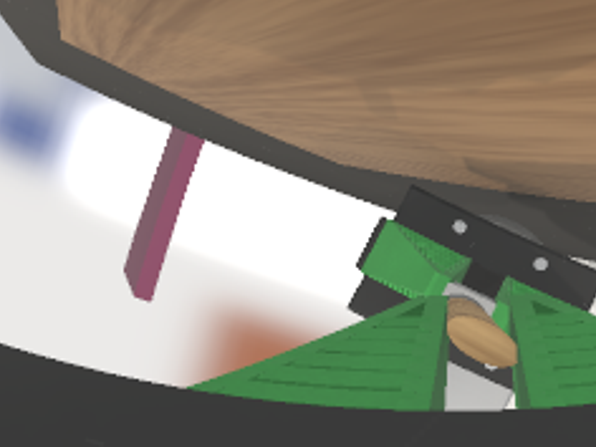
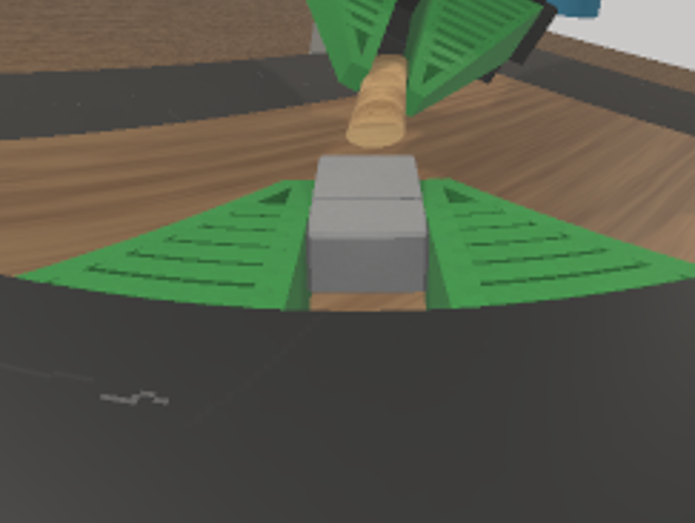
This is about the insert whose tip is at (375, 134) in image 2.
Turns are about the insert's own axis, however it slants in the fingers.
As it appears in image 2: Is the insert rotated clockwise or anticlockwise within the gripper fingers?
Anticlockwise

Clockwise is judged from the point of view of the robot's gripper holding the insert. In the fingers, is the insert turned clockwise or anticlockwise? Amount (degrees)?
Clockwise, 32 degrees
